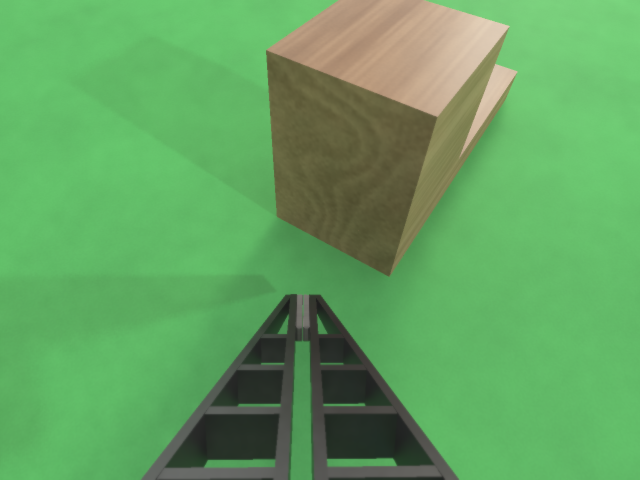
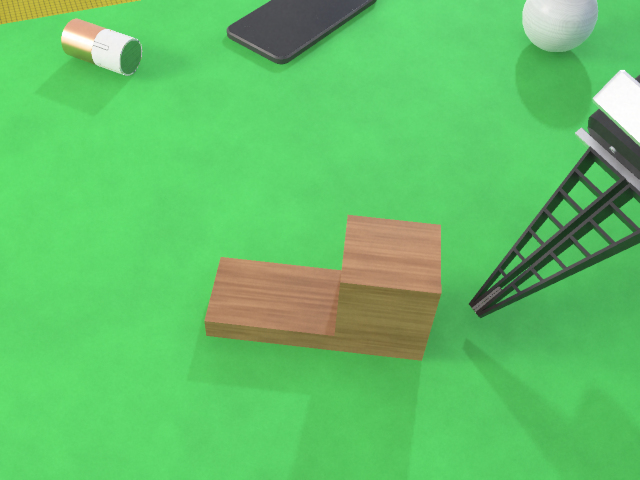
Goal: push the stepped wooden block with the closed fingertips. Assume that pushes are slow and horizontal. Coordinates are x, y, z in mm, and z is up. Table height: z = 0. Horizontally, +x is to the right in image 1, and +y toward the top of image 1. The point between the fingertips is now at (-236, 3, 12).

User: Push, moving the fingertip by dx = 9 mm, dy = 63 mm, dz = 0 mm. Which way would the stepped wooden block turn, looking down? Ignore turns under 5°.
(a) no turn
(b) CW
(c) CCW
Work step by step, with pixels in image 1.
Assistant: The push goes from (303, 300) to (329, 168).
In image 1, it goes mostly up.
The center of mass is at (395, 125). Projected to the push's height, it's at (388, 158).
The push's line passes left of the center of mass.
Pushing up, left of the center of mass, turns it clockwise.
Answer: b
